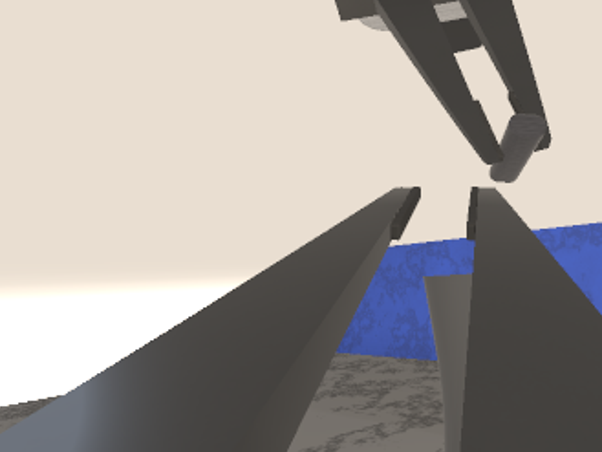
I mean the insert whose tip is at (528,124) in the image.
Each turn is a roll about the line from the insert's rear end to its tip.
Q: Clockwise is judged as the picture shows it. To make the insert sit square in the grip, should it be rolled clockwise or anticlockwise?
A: anticlockwise
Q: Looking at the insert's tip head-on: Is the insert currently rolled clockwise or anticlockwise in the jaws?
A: clockwise
